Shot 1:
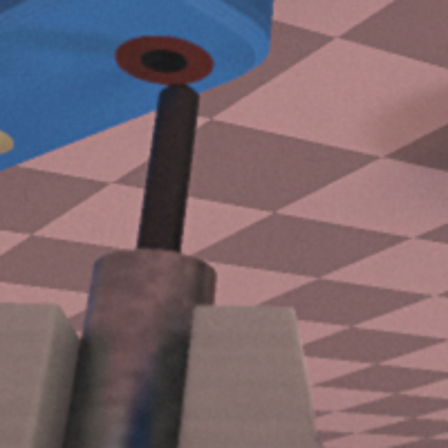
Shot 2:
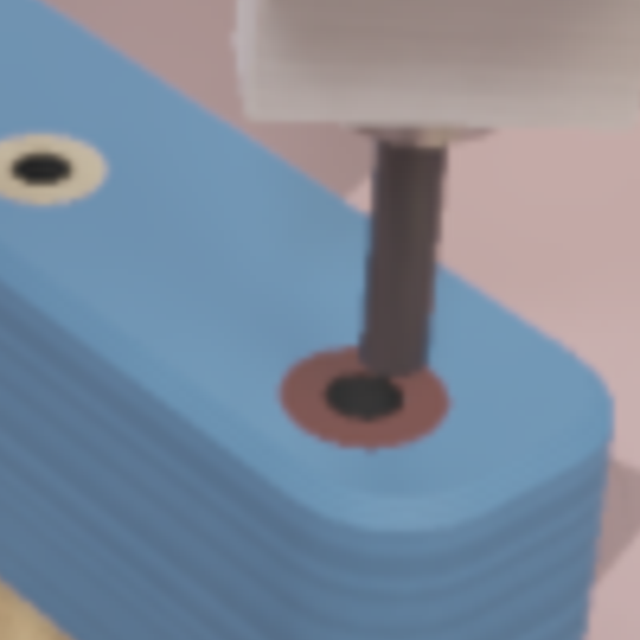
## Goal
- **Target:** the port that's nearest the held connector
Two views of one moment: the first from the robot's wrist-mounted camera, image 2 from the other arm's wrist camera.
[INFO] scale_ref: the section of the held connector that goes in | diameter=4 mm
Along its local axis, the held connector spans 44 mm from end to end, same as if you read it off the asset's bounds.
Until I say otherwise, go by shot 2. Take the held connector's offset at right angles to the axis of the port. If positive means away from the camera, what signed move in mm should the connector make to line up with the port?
+2.0 mm
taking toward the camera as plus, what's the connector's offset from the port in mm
+2.0 mm
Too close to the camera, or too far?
Too close.
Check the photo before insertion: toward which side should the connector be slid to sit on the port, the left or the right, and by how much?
The left, 1.5 mm
